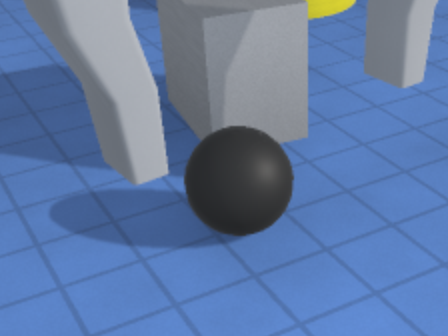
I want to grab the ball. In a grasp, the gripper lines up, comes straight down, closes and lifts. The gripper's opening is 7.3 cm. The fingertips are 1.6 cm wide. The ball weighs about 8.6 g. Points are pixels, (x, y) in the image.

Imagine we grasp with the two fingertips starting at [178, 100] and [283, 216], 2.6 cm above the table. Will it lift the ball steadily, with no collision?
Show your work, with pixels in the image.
Way in: clear.
The fingers overlap it by 0.4 cm from their tips.
They meet a corner or a slope.
That's too steep for friction to hold.
Answer: No
